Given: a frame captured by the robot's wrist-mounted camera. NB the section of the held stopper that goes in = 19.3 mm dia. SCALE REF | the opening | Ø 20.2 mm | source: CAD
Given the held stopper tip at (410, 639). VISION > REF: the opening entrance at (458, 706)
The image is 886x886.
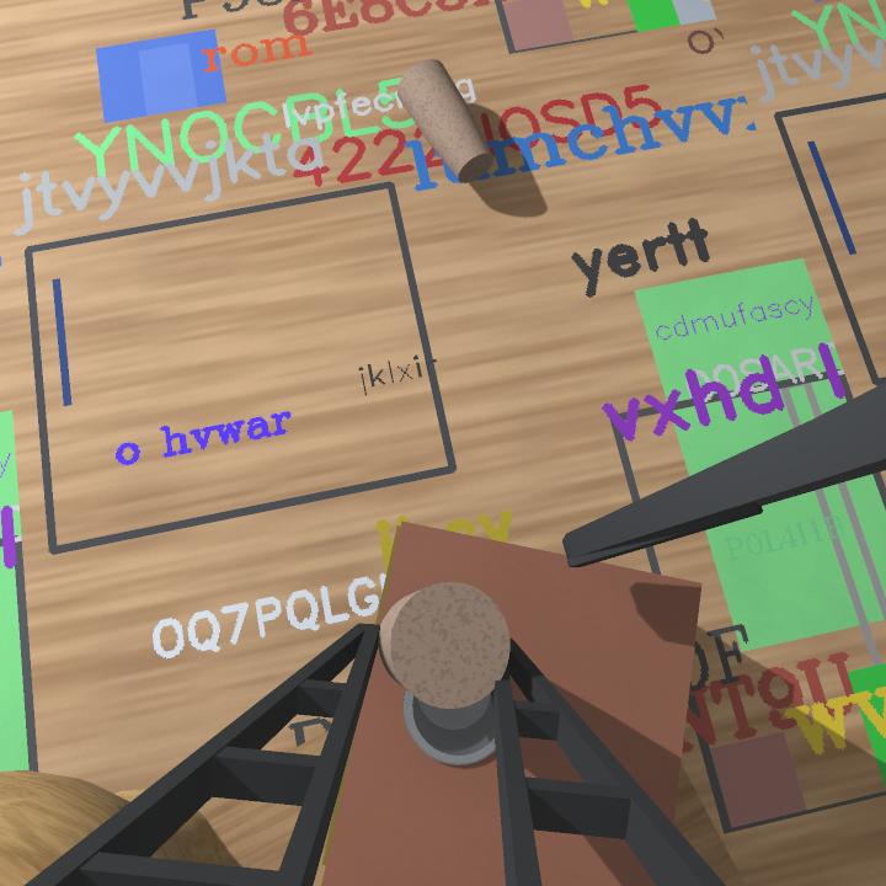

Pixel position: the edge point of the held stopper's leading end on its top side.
(411, 604)
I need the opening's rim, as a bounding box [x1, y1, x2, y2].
[412, 658, 504, 755]
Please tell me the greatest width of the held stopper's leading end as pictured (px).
70 px
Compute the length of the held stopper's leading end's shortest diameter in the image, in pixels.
66 px
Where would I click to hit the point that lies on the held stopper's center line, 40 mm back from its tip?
(448, 643)
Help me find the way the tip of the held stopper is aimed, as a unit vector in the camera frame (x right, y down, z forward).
[-0.20, 0.23, 0.95]
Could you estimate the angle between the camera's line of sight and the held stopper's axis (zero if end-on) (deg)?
9°
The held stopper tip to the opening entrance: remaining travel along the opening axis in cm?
Can't tell exactly when looking along the axis: probably 0.00 to 1.30 cm. A look from the side would help.
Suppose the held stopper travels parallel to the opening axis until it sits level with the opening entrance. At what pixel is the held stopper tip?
(411, 639)
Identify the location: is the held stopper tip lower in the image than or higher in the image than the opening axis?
higher
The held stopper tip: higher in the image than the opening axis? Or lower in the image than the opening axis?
higher
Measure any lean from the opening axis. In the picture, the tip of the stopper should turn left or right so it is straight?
right
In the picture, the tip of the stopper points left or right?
left
